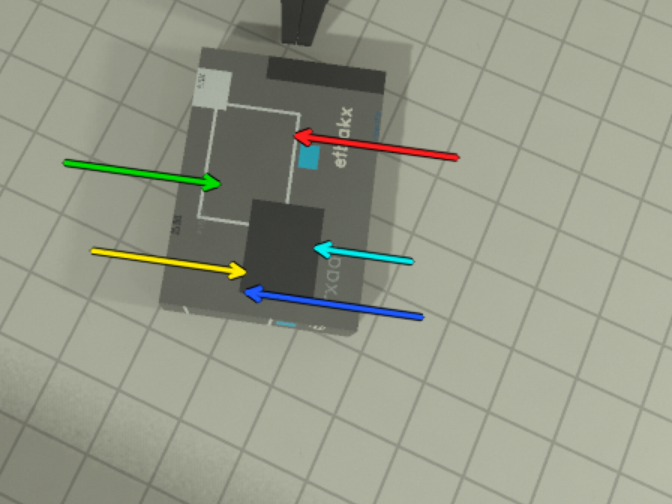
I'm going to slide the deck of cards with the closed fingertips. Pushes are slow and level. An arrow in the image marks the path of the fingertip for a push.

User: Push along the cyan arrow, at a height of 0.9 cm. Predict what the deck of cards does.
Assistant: It slides, and turns clockwise by about 10° (seen from above).
